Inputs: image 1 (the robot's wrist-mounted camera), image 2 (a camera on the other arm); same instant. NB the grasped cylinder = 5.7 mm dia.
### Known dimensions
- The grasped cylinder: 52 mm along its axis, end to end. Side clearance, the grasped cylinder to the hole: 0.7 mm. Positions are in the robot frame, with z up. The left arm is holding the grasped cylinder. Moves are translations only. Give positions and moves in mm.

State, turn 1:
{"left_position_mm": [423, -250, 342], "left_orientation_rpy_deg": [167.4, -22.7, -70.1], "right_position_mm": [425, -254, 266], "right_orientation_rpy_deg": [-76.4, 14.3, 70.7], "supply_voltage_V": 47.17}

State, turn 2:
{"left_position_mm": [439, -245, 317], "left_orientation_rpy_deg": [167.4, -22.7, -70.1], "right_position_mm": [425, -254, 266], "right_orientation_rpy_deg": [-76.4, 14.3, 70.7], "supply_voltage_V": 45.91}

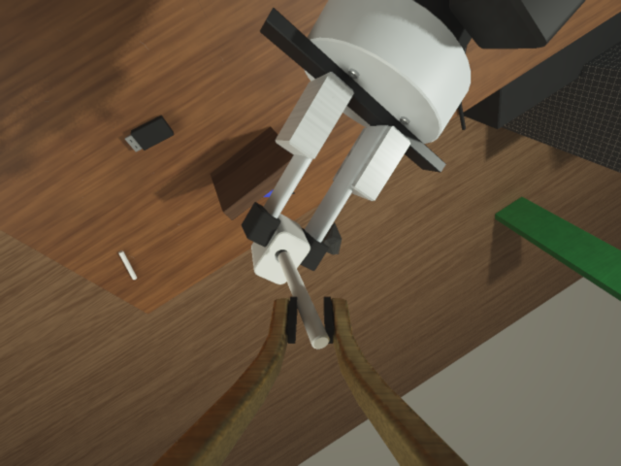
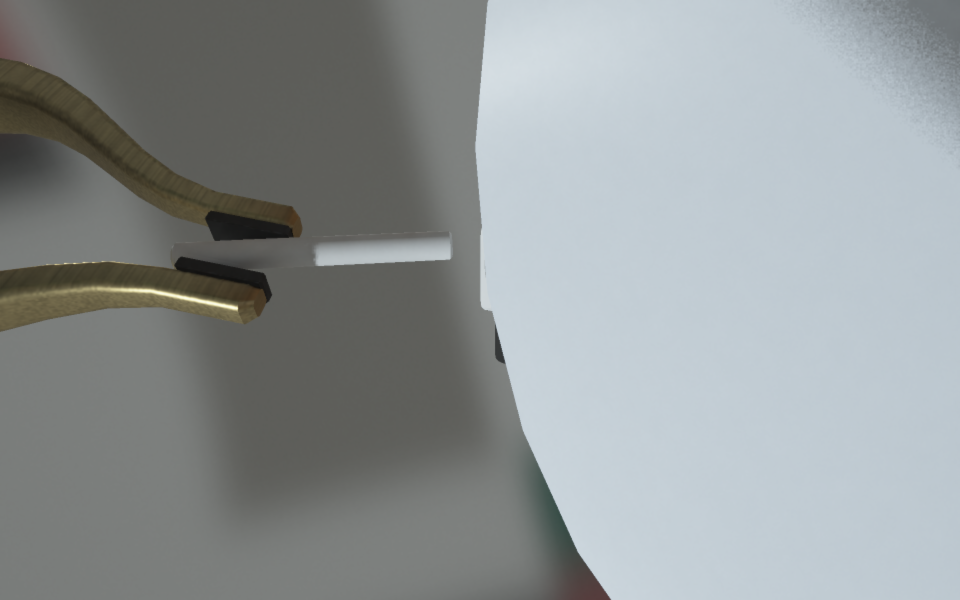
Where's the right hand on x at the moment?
425 mm
